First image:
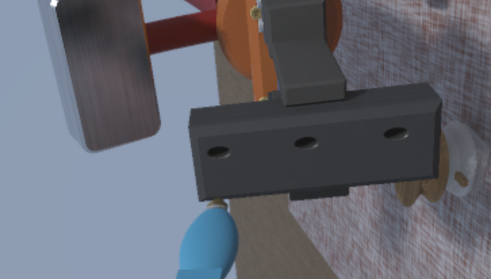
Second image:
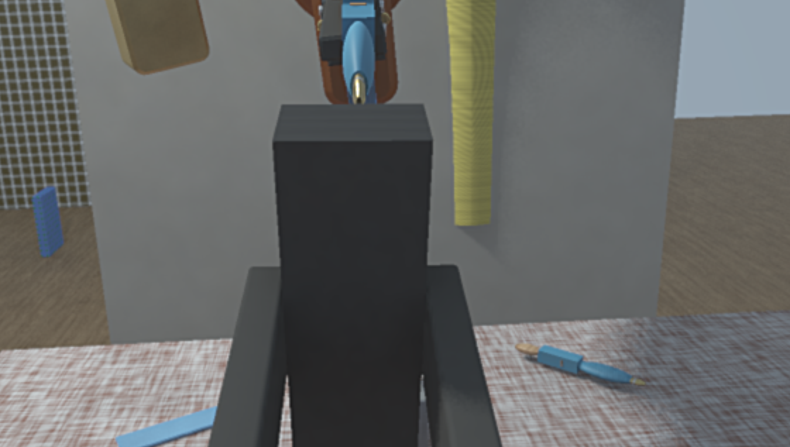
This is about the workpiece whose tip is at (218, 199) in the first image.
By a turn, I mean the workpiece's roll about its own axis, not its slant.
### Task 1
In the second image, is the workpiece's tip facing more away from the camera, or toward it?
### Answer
Toward
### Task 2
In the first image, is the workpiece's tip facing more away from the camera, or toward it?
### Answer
Away
